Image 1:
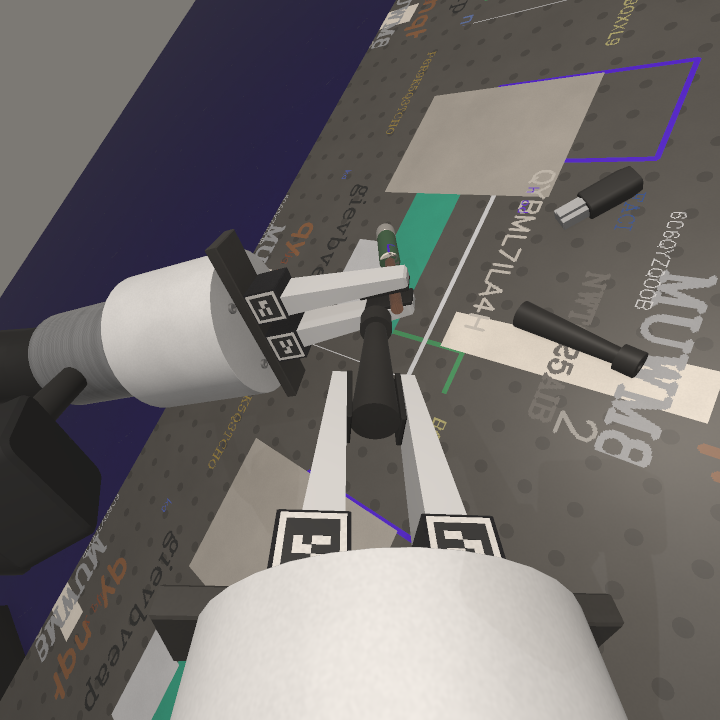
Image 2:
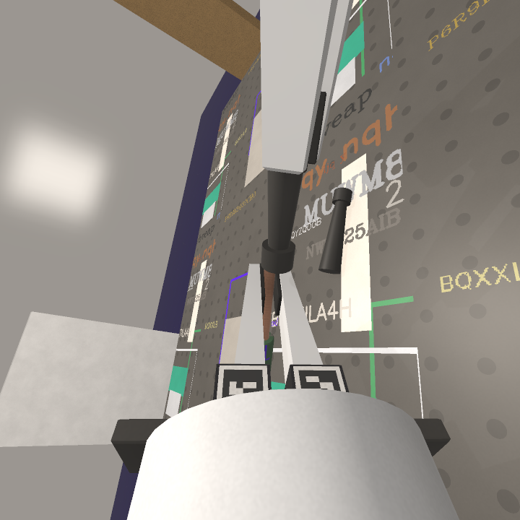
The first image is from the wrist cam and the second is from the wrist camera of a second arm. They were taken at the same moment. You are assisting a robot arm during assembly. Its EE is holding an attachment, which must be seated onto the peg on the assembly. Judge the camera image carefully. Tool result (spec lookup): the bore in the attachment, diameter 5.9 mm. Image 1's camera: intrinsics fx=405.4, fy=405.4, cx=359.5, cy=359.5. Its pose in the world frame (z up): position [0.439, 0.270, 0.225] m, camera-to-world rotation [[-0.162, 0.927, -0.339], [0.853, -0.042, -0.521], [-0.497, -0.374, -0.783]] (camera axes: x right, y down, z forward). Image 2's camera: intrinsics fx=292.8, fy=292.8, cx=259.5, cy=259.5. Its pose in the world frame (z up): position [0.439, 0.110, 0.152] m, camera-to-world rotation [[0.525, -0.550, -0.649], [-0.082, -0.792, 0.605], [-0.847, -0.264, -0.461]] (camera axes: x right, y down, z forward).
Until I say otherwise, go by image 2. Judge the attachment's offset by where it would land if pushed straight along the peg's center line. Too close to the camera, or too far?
Too close.

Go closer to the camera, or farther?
Farther.

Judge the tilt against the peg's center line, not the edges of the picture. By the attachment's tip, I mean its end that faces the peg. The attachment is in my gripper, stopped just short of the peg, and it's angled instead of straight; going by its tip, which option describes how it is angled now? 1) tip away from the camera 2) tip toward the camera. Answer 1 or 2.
1

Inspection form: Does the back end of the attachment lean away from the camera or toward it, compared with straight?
The back end leans 2° toward the camera.

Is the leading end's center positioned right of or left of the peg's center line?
Right
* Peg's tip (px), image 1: (397, 308)
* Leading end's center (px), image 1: (376, 318)
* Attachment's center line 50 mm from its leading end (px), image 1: (375, 393)
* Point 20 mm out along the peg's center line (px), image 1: (400, 334)
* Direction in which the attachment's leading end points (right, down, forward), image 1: [0.04, -0.59, 0.80]
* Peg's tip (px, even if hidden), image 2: (271, 254)
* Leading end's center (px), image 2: (276, 265)
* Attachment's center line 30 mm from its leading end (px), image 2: (283, 197)
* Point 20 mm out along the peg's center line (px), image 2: (274, 213)
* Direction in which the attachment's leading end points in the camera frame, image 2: [-0.05, 0.85, 0.52]
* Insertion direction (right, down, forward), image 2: [-0.06, 0.87, 0.48]
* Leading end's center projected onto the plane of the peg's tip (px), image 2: (276, 266)
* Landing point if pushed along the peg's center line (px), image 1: (376, 318)
